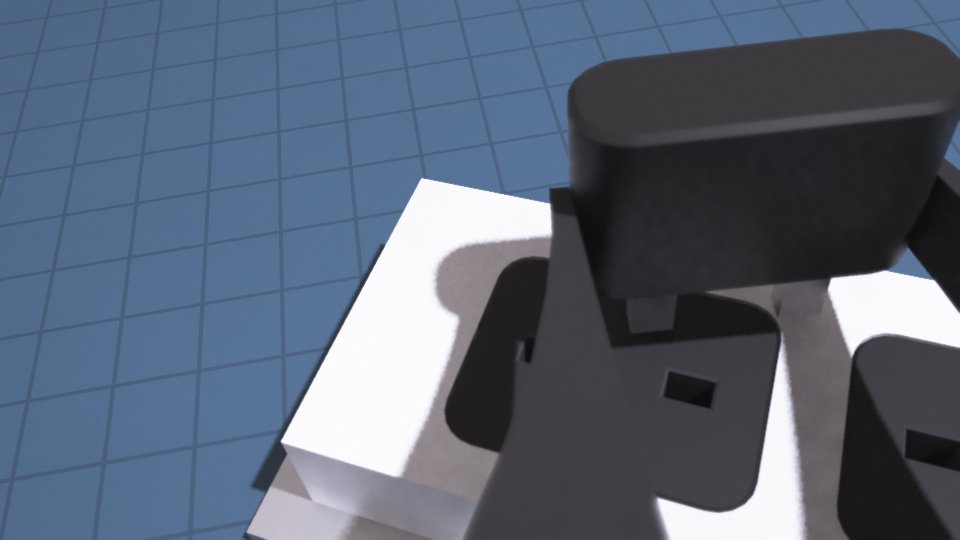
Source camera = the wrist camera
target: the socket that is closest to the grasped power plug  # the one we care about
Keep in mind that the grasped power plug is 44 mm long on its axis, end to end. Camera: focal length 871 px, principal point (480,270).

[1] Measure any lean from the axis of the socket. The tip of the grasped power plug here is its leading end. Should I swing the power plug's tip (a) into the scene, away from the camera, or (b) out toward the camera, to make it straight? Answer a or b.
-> a
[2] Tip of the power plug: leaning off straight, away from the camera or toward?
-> Toward
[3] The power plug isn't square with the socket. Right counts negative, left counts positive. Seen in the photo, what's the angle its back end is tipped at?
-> 2°
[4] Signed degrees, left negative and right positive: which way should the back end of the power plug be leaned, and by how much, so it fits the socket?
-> +2°
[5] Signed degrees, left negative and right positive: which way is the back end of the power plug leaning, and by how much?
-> -2°
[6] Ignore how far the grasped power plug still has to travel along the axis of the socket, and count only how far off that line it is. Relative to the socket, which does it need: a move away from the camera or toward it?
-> toward
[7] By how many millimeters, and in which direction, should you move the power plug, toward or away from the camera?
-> 12 mm toward the camera
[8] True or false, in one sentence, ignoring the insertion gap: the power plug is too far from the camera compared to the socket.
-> True, it is too far from the camera.
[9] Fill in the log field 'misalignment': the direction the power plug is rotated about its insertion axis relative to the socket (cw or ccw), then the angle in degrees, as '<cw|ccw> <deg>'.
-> ccw 23
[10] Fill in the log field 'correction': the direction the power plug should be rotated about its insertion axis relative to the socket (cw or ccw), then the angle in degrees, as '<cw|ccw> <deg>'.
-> cw 23
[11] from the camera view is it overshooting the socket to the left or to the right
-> to the right
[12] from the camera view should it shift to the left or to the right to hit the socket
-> to the left
